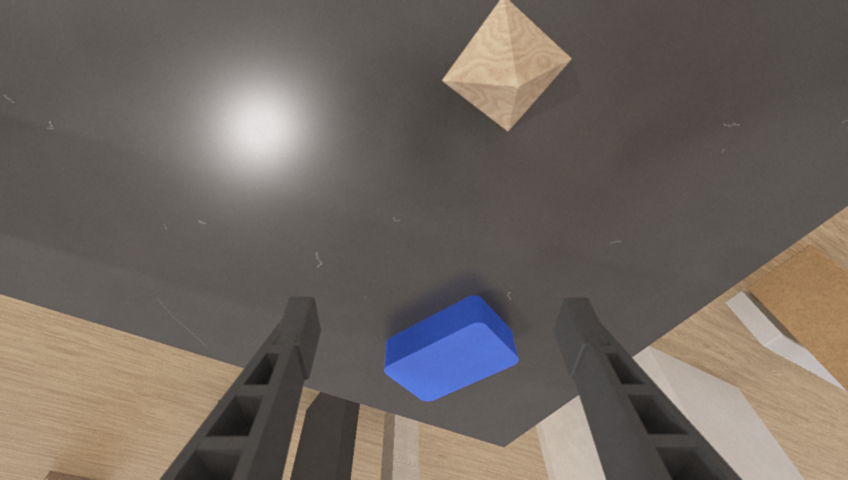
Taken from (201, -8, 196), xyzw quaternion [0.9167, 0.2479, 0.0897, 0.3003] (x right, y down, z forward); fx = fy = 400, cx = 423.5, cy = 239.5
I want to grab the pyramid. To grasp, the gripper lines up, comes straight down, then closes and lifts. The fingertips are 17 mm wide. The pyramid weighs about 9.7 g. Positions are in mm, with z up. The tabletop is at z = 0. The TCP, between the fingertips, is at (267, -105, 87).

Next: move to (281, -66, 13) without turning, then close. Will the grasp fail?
Yes

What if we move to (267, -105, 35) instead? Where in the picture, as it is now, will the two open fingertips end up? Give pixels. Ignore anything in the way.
(338, 236) and (527, 238)

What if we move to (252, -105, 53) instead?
(301, 246) and (511, 247)

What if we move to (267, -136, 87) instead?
(290, 359) and (508, 359)

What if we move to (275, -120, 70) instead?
(327, 312) and (535, 313)

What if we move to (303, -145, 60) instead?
(364, 344) and (542, 344)

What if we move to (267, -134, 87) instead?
(292, 355) and (511, 355)

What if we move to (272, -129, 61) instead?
(317, 307) and (514, 308)

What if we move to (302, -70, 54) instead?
(436, 237) and (646, 238)
